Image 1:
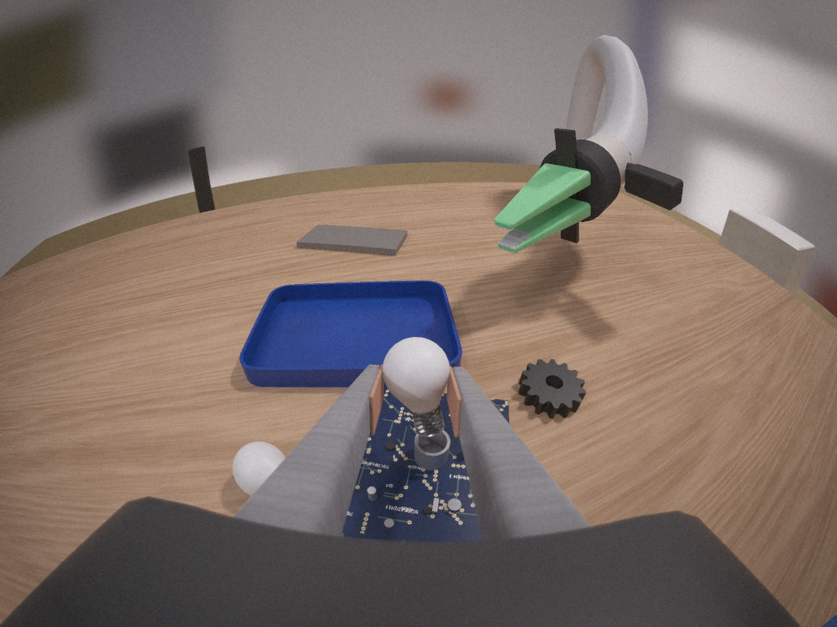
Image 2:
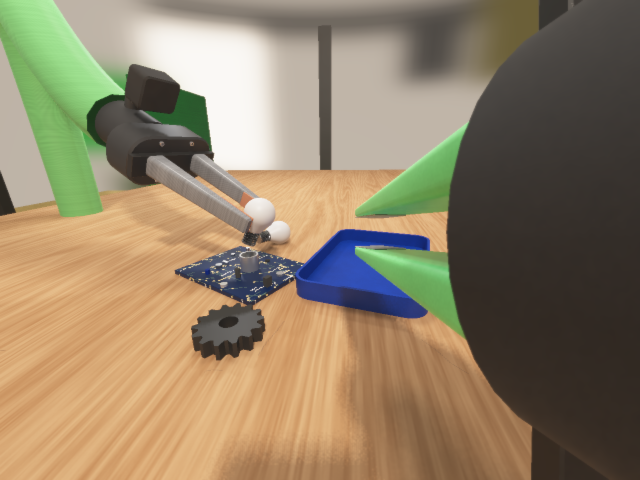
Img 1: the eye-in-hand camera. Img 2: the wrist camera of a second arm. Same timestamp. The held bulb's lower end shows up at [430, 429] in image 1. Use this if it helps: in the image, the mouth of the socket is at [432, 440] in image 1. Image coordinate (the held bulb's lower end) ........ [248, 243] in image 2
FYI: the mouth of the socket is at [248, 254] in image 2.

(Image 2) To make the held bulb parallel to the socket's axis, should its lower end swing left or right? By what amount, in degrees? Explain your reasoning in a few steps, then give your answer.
Lower end at [248, 243]
30 mm back along its center line: [259, 215]
If it were straight, that would be at [245, 212]
The difference has a component of 13.9 px right
At about 1.11 px/mm, that's 13.9 / 1.11 = 12.5 mm
Its upper end leans asin(12.5 / 30) = 25° that way, so its lower end points left
Answer: right, 25 degrees
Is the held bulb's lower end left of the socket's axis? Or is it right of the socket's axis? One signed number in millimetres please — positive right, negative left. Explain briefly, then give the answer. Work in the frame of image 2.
Lower end at [248, 243], socket at [248, 254]
Gap along the axis ≈ 10.8 mm
Pushed straight in, it lands at [249, 253]
Its miss has a component of 0.6 px right
Scale that way ≈ 1.07 px/mm
Offset = 0.6 / 1.07 = 0.6 mm
Answer: +0.6
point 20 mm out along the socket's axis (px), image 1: [434, 416]
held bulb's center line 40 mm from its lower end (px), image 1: [411, 352]
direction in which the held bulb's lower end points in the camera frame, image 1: [0.21, 0.95, 0.24]
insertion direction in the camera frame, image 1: [-0.02, 0.82, 0.57]
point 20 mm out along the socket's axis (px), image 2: [246, 234]
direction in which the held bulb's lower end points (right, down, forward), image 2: [-0.41, 0.89, 0.23]
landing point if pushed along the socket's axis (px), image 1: [429, 441]
